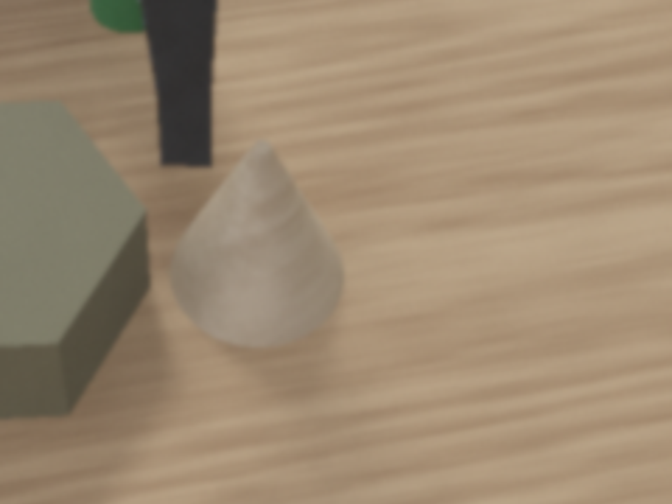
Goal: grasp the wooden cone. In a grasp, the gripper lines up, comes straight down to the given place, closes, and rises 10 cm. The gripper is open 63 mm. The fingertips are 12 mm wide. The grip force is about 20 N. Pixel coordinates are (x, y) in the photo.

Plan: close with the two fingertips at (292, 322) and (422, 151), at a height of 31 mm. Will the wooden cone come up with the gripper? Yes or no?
No
